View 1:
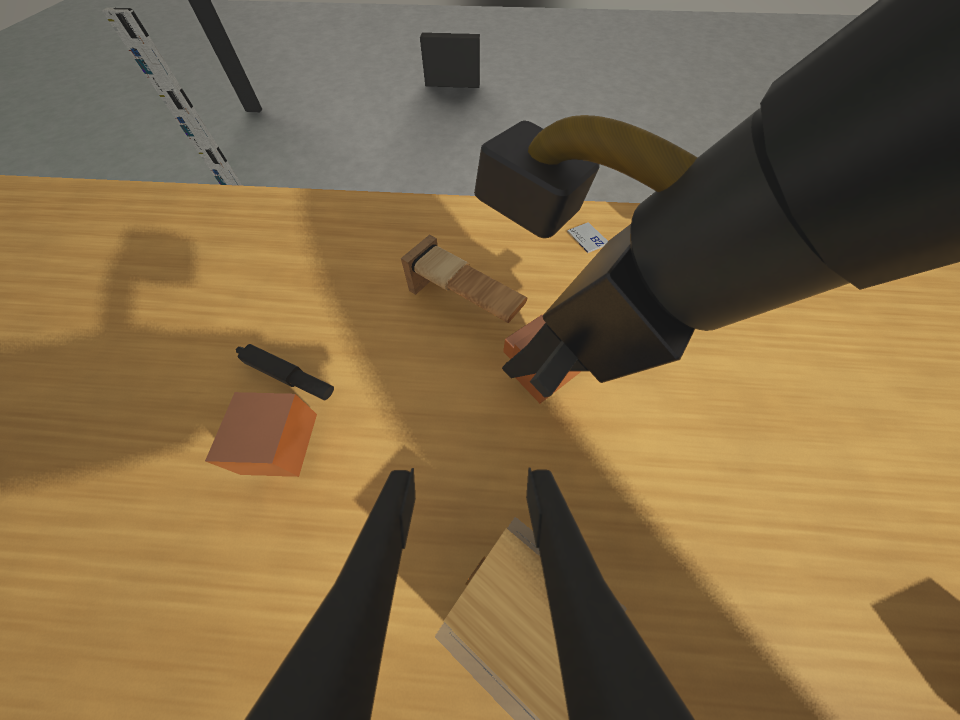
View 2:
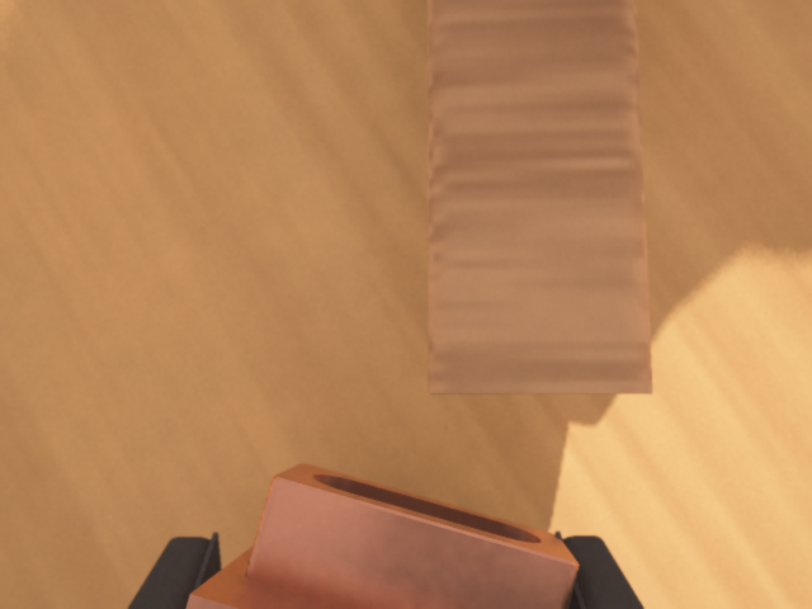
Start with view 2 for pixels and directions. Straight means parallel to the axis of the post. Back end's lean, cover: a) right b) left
b
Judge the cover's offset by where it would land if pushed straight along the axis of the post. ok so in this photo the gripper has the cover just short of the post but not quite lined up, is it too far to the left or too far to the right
too far to the left
